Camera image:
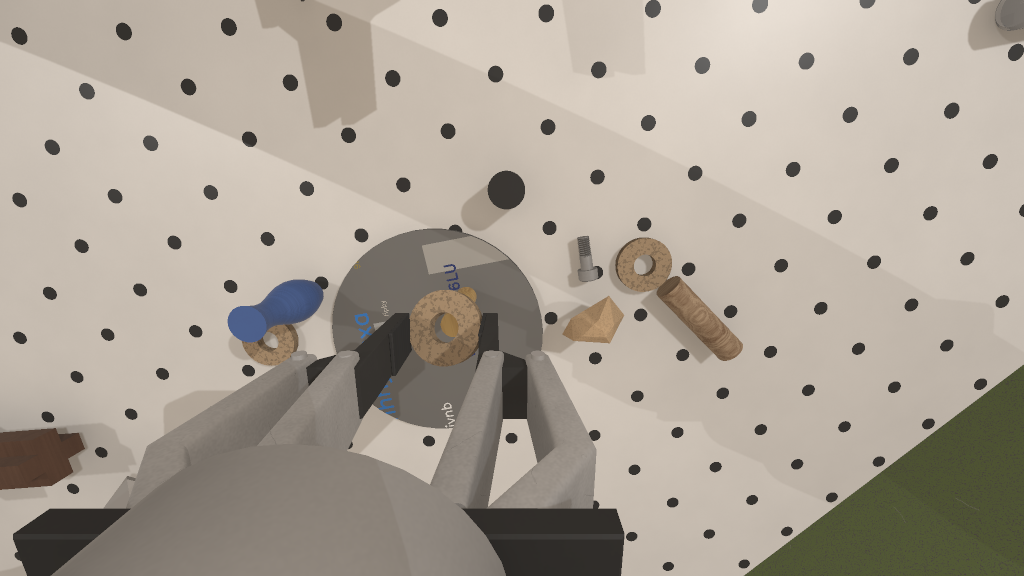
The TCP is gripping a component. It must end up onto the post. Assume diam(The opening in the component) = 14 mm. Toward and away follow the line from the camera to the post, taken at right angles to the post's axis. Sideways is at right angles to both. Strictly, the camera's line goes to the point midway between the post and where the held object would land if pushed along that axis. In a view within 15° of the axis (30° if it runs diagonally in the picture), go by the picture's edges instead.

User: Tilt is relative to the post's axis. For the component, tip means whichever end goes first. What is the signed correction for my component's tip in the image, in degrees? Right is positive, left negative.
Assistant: -18°
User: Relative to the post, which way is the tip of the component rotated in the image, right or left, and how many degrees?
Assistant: Right, 18 degrees
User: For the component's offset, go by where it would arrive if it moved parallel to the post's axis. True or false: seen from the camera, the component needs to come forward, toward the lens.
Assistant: False
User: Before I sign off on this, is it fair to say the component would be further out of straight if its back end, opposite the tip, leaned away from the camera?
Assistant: No
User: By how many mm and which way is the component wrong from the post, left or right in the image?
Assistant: 2 mm left
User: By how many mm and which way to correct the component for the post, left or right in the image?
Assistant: 2 mm right
